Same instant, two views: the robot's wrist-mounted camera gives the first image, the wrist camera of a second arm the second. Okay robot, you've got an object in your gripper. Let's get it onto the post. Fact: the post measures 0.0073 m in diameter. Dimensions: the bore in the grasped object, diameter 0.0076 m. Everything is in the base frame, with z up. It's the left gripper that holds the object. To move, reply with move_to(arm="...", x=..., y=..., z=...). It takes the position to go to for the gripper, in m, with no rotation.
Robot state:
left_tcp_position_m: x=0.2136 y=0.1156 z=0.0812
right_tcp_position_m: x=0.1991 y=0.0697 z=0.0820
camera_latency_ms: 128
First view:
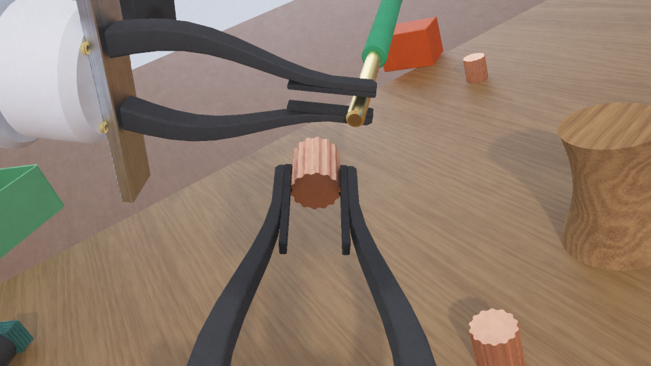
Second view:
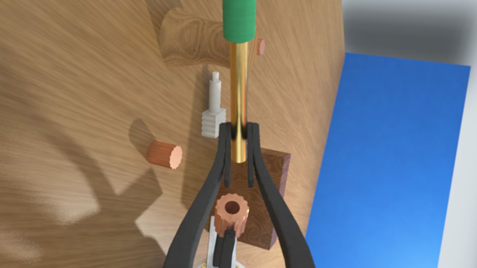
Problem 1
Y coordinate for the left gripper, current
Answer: 0.1156 m
